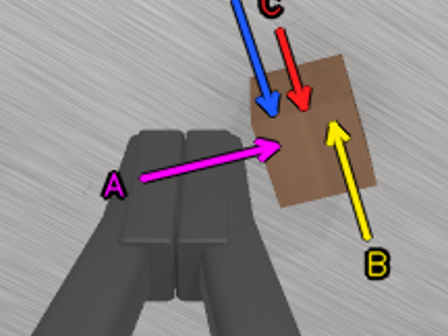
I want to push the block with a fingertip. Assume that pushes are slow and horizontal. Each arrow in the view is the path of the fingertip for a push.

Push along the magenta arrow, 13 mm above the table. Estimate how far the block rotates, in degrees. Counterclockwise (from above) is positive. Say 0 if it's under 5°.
0
